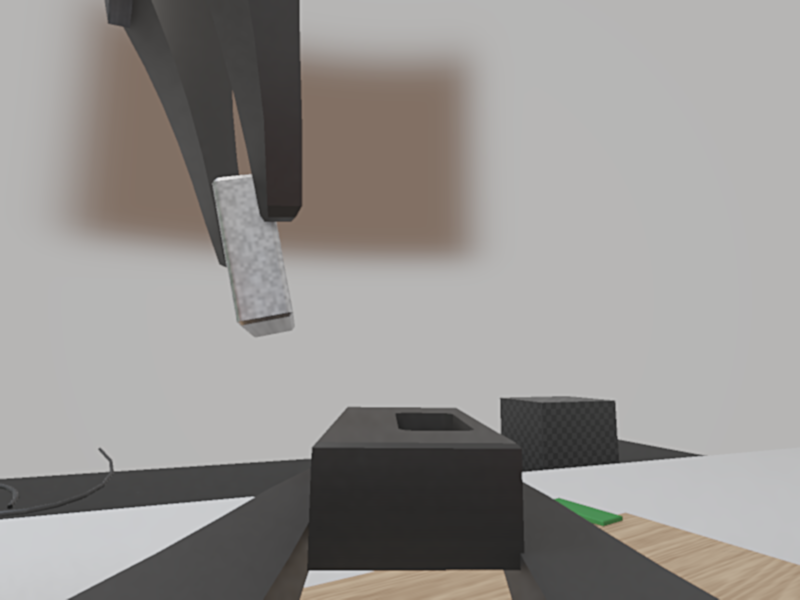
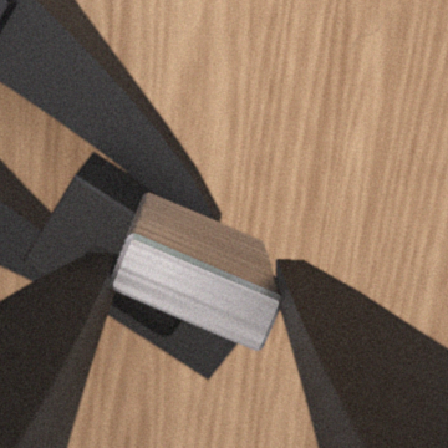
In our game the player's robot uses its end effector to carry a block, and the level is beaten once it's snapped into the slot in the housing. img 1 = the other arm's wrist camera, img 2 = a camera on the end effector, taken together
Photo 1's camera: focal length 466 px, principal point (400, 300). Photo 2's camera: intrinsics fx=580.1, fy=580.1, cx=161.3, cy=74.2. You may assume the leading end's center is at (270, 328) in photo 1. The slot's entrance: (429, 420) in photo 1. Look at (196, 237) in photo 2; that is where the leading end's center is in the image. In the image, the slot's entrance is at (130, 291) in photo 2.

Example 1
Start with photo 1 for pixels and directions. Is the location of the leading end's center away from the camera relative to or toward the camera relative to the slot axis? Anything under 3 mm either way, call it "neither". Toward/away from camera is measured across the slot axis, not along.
away

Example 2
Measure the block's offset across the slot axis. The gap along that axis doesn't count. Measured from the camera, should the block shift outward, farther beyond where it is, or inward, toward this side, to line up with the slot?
Inward

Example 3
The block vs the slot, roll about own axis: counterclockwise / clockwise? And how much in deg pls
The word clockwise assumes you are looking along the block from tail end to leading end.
counterclockwise, 10 deg

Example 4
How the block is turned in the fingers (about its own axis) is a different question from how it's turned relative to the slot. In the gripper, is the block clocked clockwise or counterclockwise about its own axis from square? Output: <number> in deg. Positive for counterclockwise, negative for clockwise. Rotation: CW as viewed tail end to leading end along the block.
-22

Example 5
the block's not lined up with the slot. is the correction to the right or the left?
to the right

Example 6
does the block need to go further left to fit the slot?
no

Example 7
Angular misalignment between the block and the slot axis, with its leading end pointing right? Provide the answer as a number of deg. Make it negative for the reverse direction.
13

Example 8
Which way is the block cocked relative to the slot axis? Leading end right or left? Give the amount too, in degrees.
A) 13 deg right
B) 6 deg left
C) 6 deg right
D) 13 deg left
A
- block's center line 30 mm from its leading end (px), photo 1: (247, 201)
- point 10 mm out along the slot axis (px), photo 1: (429, 373)
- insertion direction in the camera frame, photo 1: [-0.01, 0.99, -0.14]
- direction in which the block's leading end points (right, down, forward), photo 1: [0.21, 0.97, -0.12]
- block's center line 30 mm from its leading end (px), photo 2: (195, 293)
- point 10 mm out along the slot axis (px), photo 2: (122, 314)
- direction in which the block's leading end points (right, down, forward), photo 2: [0.06, -0.05, 1.00]
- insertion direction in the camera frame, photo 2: [0.17, -0.24, 0.96]
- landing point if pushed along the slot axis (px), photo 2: (205, 198)
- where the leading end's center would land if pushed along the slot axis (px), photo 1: (266, 418)
